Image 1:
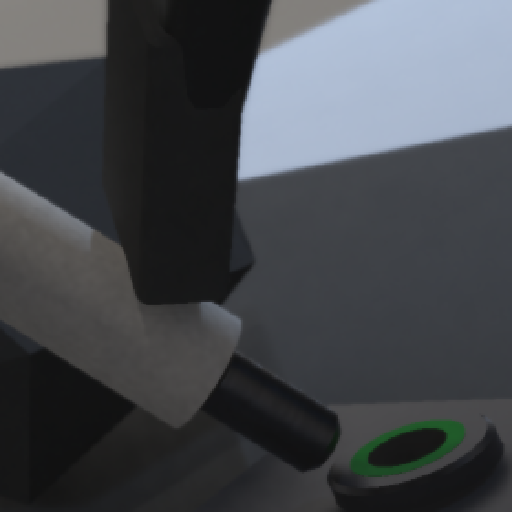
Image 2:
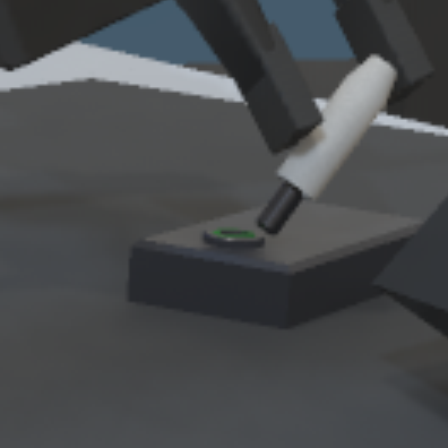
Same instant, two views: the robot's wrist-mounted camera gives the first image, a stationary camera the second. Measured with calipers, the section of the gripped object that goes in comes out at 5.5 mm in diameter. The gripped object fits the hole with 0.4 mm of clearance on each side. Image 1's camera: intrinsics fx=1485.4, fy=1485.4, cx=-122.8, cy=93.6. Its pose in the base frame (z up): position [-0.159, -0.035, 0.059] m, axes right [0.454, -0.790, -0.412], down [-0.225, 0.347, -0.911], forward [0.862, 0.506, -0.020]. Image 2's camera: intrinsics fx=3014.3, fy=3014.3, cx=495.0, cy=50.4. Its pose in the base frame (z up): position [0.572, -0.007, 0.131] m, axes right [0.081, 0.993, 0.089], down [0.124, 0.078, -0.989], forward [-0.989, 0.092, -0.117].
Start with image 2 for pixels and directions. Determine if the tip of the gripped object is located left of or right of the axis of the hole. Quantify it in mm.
Right, 6.1 mm

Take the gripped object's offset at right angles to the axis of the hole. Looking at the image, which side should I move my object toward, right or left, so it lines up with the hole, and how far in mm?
Left, 6.1 mm

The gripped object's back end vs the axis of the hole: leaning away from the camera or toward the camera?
Away

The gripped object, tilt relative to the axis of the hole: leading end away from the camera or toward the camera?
Toward

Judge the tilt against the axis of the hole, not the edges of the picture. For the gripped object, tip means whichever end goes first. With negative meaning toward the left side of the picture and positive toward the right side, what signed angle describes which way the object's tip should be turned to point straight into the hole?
+31.5°

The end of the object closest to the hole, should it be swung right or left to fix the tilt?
It should be swung right.
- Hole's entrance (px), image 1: [407, 447]
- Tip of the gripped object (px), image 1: [327, 447]
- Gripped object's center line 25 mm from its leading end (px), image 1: [55, 279]
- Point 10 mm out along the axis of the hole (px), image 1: [354, 329]
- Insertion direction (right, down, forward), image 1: [0.41, 0.91, 0.02]
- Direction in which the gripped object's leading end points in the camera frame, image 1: [0.85, 0.52, -0.07]
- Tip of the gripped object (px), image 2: [264, 230]
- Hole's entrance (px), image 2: [234, 233]
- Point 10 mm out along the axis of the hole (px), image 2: [238, 186]
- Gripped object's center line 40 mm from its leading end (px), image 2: [376, 76]
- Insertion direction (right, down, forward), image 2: [-0.09, 0.99, 0.12]
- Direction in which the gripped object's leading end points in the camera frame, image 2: [-0.58, 0.80, -0.16]
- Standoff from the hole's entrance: 1.2 mm
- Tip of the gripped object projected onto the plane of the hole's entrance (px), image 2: [263, 236]
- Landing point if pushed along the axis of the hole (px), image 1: [333, 461]
